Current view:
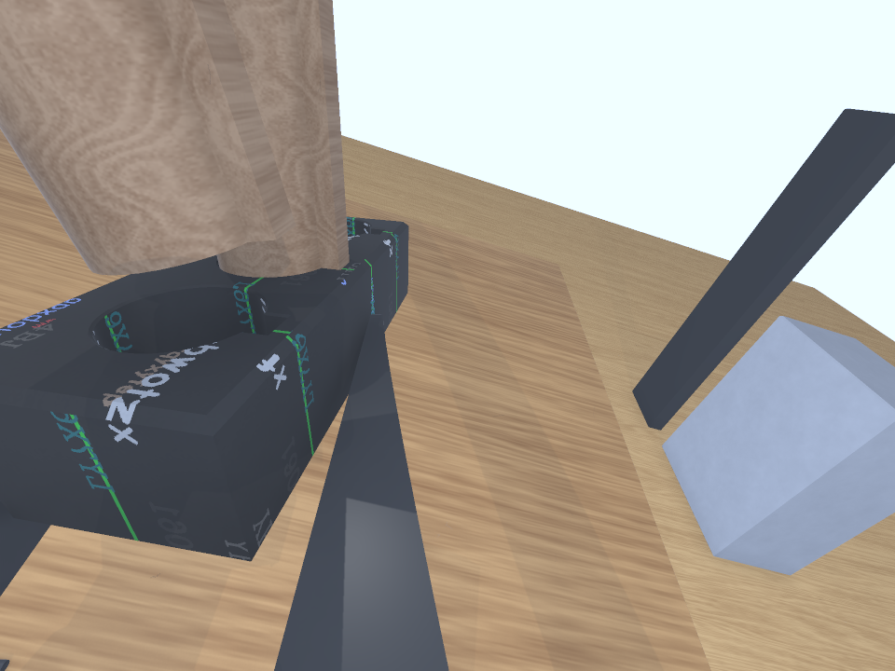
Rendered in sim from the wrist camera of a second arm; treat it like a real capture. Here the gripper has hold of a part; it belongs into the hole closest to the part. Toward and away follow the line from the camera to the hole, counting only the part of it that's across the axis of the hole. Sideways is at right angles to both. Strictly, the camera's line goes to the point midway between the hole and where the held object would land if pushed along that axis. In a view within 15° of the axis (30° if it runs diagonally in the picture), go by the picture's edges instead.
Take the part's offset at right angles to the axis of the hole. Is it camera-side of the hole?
Yes.
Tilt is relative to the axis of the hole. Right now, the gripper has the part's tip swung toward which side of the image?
Right
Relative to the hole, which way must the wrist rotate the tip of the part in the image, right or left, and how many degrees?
Left, 10 degrees
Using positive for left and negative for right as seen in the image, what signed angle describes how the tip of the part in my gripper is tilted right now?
-10°
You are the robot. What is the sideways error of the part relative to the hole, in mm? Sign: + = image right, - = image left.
+4.2 mm
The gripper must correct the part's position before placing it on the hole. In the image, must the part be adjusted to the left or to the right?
To the left
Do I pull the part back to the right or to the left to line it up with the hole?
left
